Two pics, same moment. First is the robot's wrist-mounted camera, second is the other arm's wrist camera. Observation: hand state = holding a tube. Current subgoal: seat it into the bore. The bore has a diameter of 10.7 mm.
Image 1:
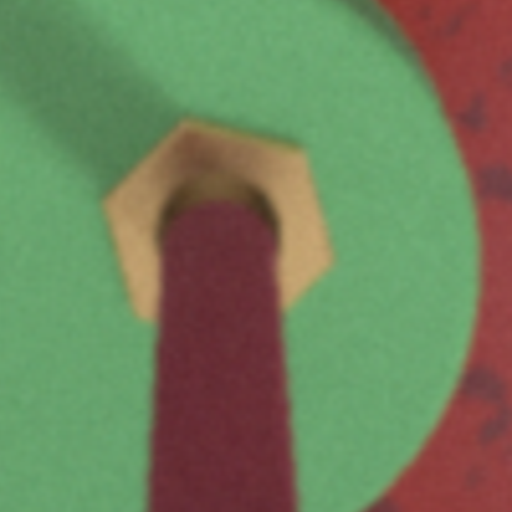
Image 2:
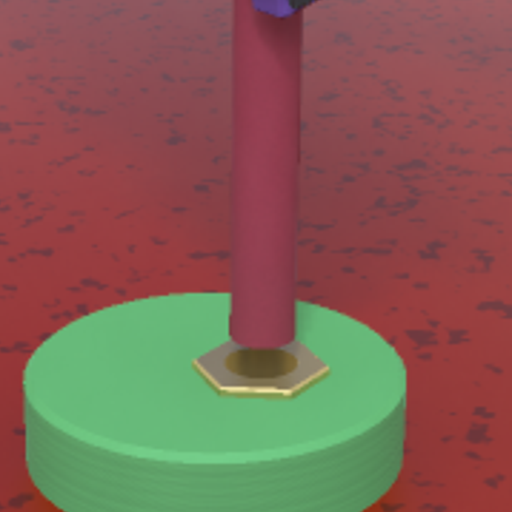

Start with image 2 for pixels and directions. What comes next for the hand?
It's lined up and straight, so push it straight in.
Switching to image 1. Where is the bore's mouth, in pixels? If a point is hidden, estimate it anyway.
(218, 235)
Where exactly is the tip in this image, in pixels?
(218, 257)
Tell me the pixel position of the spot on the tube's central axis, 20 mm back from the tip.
(220, 383)
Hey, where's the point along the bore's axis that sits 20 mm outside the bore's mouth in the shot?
(221, 356)
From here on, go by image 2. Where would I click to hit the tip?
(262, 334)
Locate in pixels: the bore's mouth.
(261, 362)
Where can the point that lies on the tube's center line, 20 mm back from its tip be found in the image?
(264, 204)
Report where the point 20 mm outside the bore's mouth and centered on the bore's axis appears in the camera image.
(263, 233)
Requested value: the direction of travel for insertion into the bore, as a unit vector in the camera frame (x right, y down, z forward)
[-0.03, 0.94, 0.35]
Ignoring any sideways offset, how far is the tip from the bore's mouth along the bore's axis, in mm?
4.4 mm
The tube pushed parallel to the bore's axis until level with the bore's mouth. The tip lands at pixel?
(262, 362)
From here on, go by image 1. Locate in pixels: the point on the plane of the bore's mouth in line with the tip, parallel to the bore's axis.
(218, 234)
